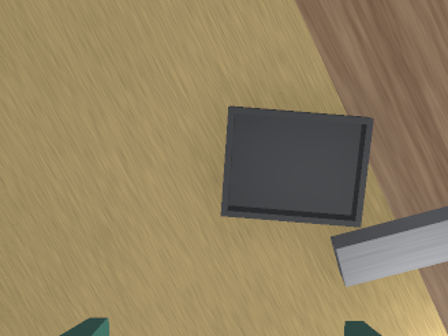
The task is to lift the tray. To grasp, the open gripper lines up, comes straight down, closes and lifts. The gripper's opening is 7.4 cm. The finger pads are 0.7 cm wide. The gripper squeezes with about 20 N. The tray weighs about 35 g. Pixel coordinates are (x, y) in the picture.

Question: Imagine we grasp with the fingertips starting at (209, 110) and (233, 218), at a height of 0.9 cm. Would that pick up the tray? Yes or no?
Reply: No
